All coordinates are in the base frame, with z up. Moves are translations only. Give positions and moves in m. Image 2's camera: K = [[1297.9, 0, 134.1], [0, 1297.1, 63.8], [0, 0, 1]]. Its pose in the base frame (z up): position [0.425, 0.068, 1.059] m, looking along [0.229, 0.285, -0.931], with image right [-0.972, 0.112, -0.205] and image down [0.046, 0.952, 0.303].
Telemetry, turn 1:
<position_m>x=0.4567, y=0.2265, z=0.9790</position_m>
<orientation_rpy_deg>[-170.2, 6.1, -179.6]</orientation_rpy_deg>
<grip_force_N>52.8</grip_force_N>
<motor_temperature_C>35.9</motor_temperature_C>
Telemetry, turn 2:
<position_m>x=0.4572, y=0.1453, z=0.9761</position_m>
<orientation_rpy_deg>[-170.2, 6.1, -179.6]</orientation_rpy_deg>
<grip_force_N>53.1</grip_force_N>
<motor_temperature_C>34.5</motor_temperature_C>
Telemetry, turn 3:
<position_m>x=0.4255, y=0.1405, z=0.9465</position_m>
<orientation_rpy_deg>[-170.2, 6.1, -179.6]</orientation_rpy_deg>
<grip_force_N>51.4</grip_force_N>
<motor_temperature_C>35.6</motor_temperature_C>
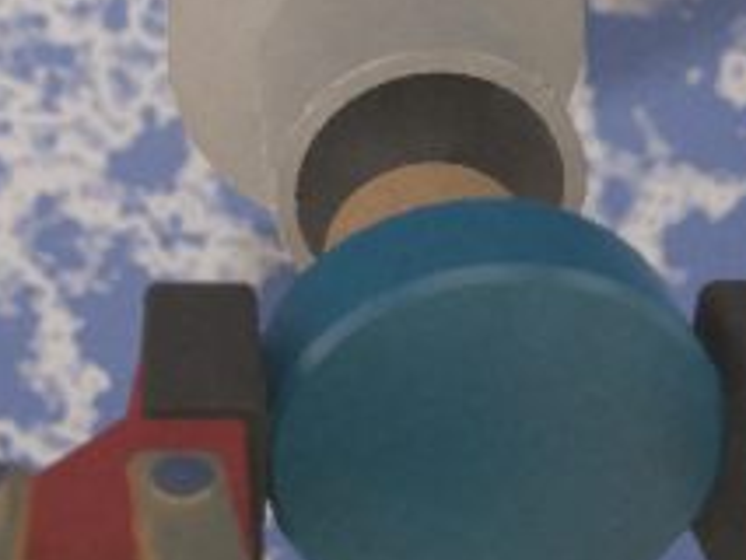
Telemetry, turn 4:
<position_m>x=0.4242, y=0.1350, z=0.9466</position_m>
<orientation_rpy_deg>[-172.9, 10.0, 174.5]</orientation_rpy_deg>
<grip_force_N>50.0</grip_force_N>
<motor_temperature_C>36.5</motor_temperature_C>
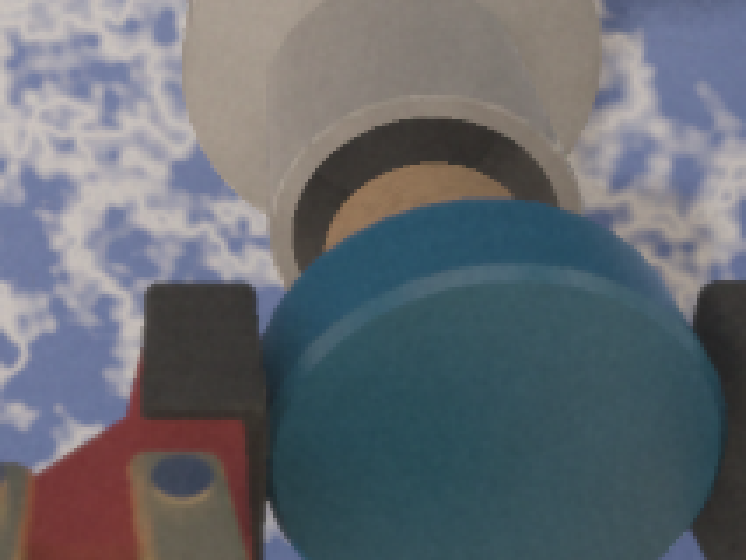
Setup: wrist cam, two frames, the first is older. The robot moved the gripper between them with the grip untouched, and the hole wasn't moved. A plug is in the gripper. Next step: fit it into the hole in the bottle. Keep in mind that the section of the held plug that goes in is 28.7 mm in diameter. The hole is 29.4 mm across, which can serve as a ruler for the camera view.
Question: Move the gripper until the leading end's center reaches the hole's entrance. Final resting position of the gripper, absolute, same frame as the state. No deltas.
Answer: x=0.4243, y=0.1338, z=0.9448
